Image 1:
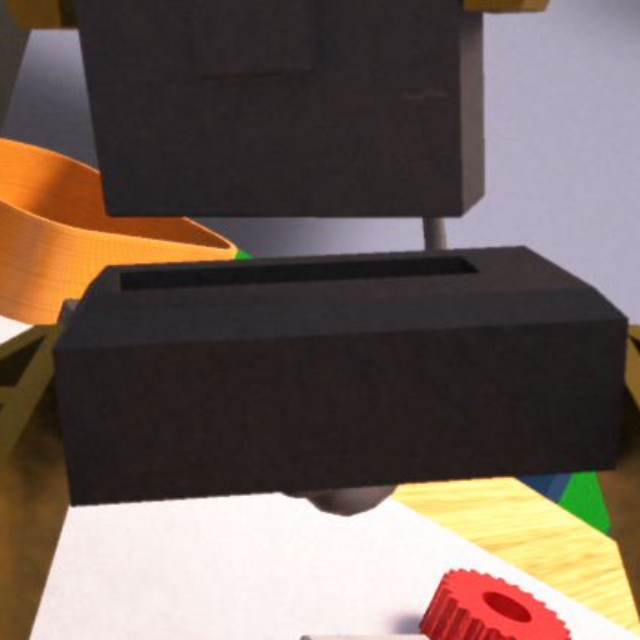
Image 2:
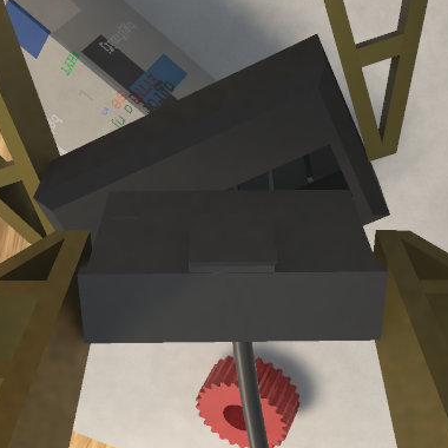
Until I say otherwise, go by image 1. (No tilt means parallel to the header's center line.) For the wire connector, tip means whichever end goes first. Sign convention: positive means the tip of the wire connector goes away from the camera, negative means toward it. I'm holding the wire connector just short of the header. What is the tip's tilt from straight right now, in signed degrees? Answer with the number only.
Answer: 3

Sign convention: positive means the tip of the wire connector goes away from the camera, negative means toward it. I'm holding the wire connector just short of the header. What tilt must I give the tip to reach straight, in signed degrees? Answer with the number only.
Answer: -3

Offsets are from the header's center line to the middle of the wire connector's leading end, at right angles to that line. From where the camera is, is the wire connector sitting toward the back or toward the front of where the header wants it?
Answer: front

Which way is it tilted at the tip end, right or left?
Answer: right
